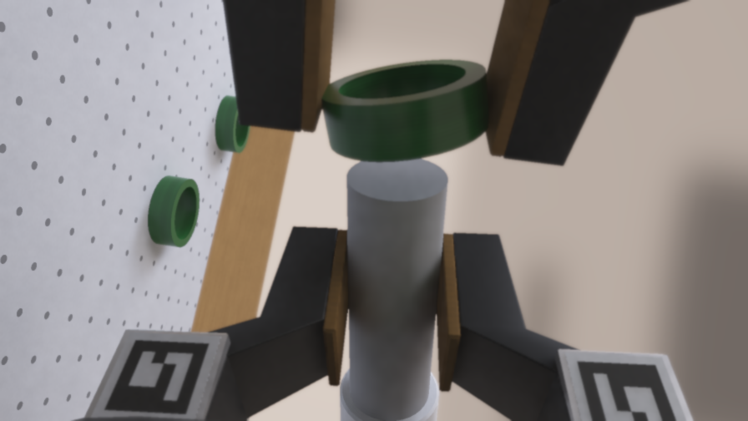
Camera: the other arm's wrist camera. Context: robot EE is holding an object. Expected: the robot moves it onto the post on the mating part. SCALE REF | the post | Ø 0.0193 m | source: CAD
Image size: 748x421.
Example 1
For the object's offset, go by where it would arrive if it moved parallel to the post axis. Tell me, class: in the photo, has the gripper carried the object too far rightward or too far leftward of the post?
It has carried it too far rightward.
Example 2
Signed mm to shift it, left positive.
1.7 mm
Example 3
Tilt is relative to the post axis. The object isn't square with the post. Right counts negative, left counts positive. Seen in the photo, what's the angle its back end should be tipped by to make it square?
-10°
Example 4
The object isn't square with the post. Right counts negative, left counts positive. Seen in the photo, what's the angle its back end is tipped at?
10°
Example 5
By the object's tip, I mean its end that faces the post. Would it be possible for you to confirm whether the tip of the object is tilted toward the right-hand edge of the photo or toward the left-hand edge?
It is tilted toward the right-hand edge.
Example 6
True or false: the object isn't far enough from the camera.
True
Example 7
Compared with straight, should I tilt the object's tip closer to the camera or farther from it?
Farther from the camera.
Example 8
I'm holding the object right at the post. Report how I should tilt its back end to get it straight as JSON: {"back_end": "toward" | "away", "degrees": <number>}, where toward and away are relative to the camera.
{"back_end": "toward", "degrees": 4}
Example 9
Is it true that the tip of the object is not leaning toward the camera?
No
